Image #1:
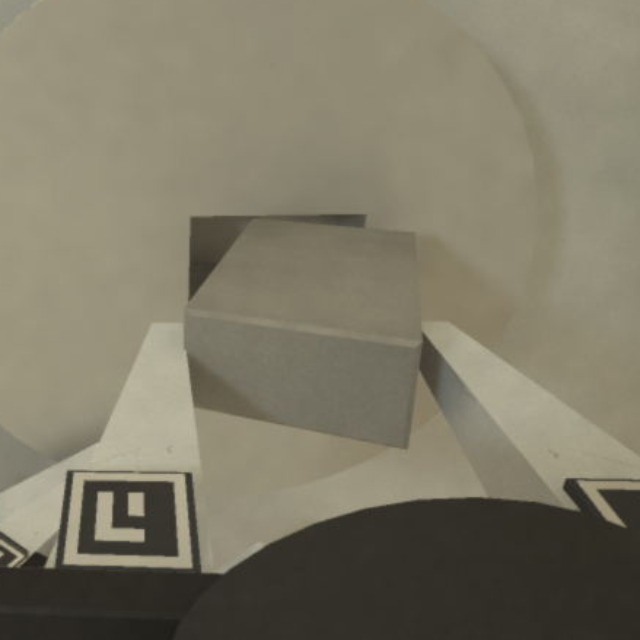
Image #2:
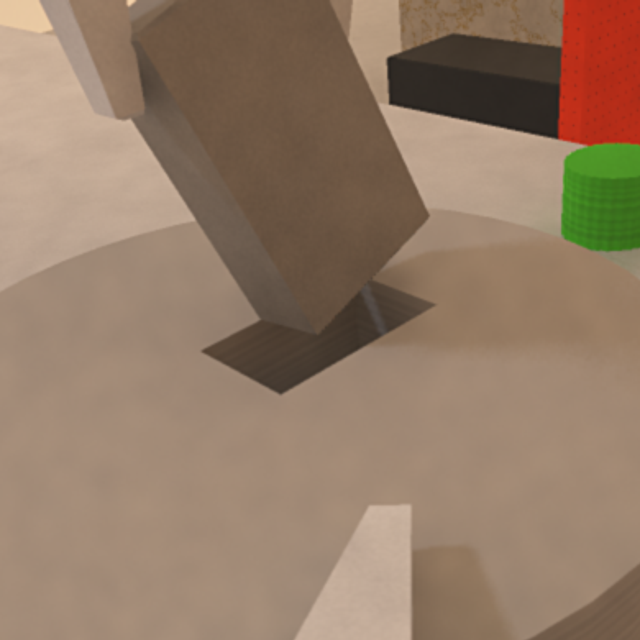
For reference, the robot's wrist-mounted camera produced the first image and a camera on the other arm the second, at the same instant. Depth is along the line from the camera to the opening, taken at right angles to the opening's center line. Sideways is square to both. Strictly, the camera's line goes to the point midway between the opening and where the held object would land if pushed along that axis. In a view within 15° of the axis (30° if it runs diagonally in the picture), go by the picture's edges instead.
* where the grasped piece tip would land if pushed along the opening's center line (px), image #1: (320, 248)
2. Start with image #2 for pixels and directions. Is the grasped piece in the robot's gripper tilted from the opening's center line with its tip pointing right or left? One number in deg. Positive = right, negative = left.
20
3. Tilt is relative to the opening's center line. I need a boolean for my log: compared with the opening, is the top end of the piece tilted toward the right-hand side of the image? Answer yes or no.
no
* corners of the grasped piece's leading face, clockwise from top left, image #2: (370, 215), (425, 221), (319, 334), (267, 320)
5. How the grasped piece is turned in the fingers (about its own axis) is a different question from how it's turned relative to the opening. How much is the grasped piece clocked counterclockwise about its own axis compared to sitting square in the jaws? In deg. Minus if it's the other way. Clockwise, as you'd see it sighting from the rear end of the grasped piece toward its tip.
-2
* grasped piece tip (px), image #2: (346, 271)
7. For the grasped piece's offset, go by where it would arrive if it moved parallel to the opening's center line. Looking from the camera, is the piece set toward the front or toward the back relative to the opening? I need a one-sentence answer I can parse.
It is set toward the back.
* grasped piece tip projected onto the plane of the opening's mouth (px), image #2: (349, 301)
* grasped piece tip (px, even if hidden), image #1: (327, 261)
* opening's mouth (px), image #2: (320, 327)
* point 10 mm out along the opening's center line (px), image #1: (280, 277)
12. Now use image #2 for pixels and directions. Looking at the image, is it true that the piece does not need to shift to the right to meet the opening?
Yes
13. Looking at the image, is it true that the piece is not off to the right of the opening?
No
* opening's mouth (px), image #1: (273, 259)
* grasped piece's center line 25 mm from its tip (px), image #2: (295, 178)
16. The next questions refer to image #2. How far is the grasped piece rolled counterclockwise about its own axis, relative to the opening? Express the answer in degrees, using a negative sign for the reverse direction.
1
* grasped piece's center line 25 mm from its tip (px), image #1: (317, 293)
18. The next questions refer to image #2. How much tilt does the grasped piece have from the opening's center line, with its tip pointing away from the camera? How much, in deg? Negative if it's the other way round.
6
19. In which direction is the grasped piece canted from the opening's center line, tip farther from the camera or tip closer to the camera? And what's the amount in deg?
6 degrees farther
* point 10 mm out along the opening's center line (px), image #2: (315, 286)
